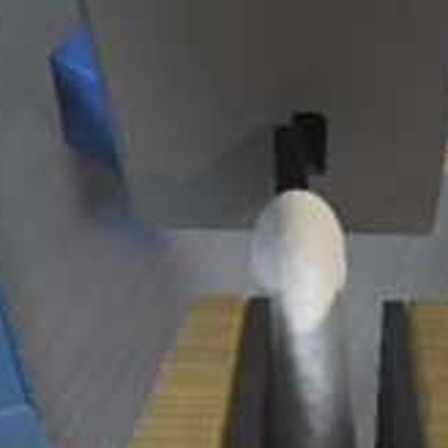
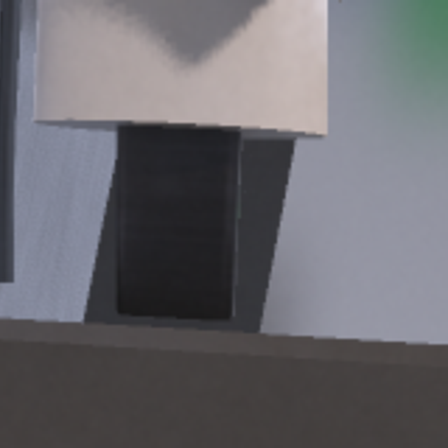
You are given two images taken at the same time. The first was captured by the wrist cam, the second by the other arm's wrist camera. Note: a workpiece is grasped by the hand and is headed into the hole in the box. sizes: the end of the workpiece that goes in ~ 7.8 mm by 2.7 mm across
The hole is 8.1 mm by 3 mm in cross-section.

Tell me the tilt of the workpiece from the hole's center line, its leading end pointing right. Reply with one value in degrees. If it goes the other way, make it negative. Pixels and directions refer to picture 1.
-5.6
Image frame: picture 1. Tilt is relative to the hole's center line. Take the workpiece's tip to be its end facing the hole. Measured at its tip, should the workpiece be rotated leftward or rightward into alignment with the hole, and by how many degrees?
Rightward, 5.6°
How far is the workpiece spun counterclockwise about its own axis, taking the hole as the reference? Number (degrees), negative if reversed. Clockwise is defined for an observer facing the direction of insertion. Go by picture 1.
0.0
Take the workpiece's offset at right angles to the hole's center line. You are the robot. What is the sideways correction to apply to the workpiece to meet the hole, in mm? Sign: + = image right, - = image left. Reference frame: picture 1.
+1.7 mm
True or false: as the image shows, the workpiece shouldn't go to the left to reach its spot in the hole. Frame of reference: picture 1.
True
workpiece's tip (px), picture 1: [289, 154]
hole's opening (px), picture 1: [308, 146]
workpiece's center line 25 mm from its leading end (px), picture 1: [310, 410]
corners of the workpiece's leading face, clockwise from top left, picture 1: [272, 124], [303, 122], [304, 182], [275, 184]
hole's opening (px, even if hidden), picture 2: [171, 331]
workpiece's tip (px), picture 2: [175, 317]
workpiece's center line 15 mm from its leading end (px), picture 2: [180, 56]
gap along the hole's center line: 1.0 mm
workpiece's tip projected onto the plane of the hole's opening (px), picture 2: [174, 332]
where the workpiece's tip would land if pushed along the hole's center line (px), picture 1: [289, 145]
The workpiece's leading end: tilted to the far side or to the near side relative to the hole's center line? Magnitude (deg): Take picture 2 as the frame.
far side, 5.5 deg
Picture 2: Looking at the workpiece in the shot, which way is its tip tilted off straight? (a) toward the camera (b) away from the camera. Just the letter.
b
